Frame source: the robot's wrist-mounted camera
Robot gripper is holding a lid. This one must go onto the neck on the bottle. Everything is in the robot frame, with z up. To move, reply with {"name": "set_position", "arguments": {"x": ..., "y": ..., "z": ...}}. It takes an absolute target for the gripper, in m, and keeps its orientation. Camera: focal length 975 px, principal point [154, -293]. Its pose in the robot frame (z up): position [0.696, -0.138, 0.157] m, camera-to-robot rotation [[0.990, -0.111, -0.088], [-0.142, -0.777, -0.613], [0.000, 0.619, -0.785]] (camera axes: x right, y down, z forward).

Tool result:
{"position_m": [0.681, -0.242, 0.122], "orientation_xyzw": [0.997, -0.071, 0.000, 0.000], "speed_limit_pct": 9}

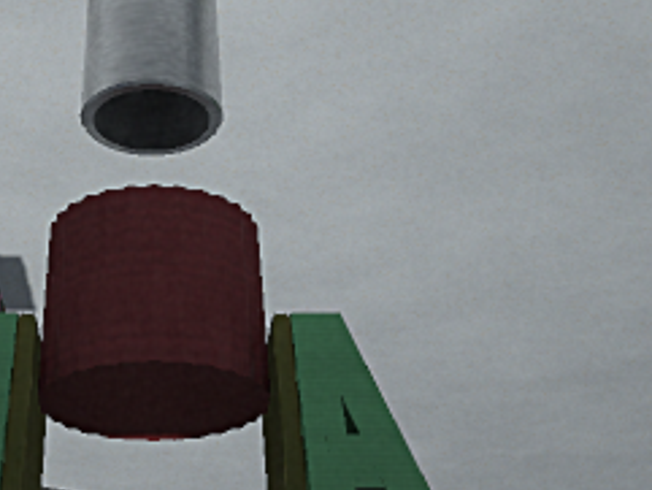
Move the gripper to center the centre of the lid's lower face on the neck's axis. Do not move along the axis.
{"name": "set_position", "arguments": {"x": 0.681, "y": -0.238, "z": 0.122}}
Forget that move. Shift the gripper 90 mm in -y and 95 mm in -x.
{"name": "set_position", "arguments": {"x": 0.586, "y": -0.332, "z": 0.122}}
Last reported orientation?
[0.997, -0.071, 0.000, 0.000]
